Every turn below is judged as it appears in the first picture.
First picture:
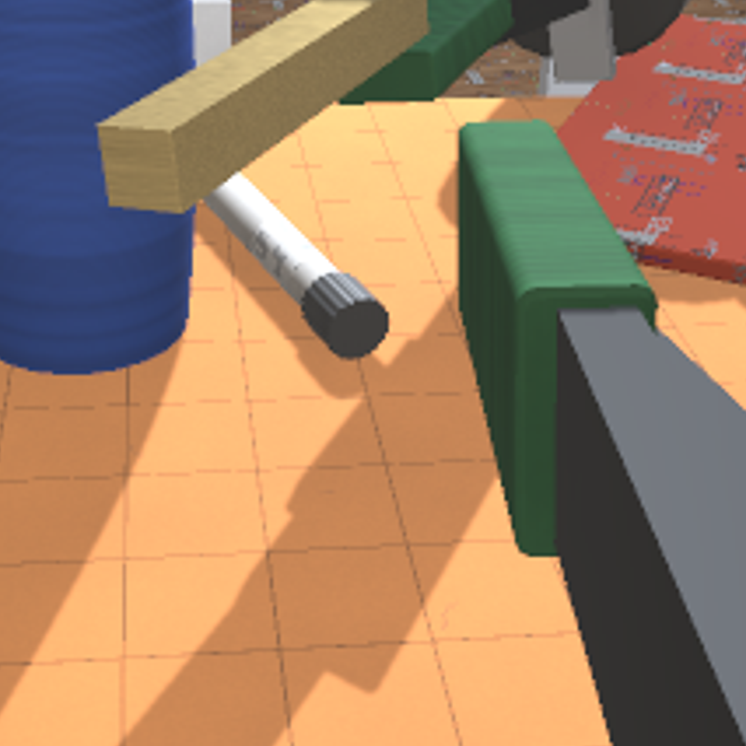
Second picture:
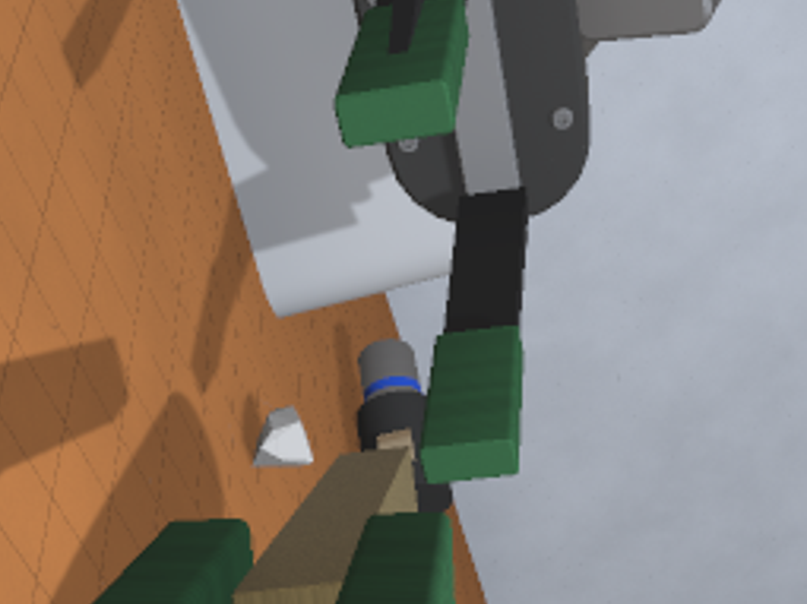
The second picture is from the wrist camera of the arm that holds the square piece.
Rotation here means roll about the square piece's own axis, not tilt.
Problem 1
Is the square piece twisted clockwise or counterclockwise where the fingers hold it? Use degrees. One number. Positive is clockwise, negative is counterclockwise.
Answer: 4.8
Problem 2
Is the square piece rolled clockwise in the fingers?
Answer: yes
